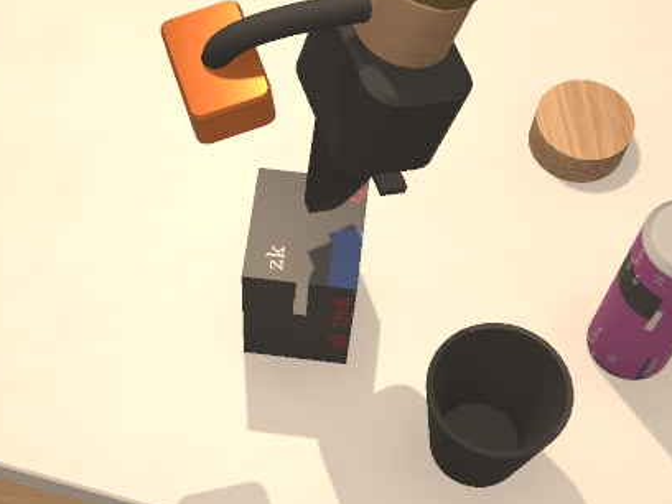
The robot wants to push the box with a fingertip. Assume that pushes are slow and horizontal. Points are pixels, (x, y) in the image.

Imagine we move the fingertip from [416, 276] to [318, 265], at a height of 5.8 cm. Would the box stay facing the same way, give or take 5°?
Yes

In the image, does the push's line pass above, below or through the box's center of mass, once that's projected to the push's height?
Through it

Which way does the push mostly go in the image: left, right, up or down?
left
